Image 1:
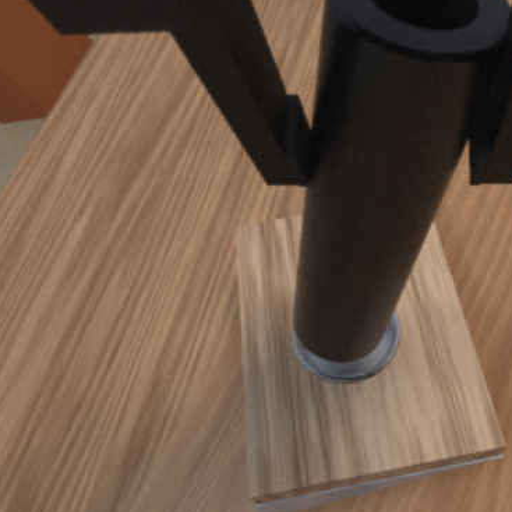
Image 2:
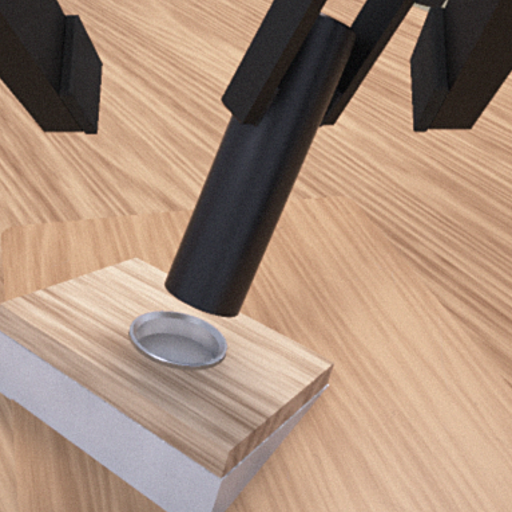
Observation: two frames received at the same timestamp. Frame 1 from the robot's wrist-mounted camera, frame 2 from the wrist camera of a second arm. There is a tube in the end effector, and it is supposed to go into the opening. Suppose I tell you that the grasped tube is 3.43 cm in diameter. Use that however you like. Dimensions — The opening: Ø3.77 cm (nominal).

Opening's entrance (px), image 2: x=179, y=336
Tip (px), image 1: x=339, y=318

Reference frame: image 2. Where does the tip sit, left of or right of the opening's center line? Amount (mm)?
Right, 6 mm

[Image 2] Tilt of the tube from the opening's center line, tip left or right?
Left

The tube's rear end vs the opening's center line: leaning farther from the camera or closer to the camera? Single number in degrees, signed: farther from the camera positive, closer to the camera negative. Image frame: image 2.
9

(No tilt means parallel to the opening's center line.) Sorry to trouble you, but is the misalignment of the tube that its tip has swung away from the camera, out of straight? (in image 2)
No
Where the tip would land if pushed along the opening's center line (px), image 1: x=345, y=346
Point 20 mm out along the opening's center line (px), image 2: x=188, y=296
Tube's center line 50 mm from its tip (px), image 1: x=360, y=238
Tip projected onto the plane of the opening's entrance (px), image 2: x=190, y=344
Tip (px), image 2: x=201, y=297

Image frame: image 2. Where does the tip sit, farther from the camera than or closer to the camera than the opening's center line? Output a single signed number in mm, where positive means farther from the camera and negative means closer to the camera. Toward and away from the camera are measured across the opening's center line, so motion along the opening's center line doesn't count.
-5

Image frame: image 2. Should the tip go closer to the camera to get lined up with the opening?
No
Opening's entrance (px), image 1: x=346, y=329
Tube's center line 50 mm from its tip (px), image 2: x=246, y=189
